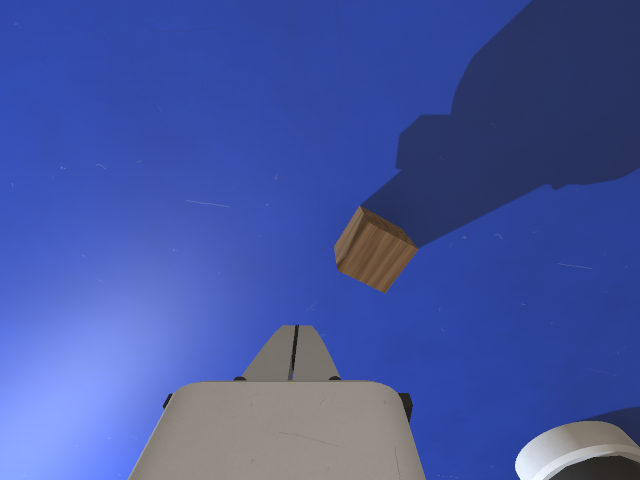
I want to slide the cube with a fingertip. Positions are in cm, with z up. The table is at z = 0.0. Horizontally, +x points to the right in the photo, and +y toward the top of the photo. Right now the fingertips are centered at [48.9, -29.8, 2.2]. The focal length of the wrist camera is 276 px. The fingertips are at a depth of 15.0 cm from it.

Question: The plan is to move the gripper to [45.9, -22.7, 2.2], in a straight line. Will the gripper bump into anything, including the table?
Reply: No.
